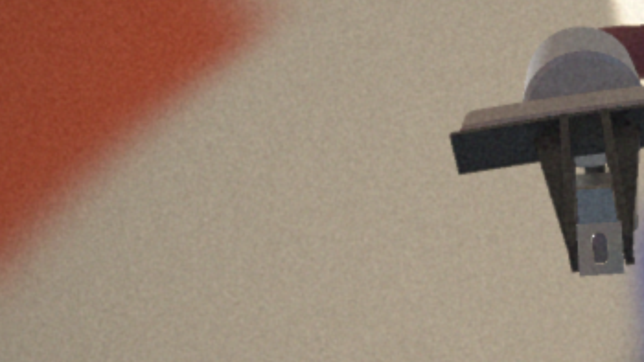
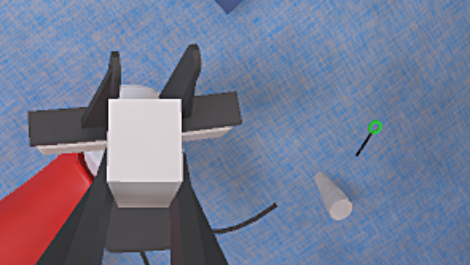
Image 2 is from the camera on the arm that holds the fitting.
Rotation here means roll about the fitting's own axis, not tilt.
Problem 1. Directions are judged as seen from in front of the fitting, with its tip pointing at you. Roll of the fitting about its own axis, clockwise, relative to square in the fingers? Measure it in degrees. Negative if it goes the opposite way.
4

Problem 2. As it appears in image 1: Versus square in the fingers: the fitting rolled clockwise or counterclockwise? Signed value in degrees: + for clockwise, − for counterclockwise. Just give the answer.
4

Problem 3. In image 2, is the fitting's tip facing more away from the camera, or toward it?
Away
